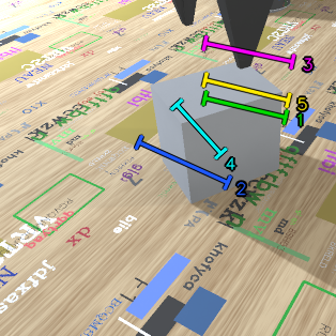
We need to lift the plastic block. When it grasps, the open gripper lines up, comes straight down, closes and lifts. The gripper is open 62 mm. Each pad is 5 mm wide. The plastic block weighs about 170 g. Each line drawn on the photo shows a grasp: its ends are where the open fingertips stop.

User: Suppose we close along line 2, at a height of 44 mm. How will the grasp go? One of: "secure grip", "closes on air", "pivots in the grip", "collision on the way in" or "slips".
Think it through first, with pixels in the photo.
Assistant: Open fingertips: (138, 142) and (227, 182)
Way in: clear.
Between the pads: nothing. They close 8 mm to the side of it.
Answer: closes on air
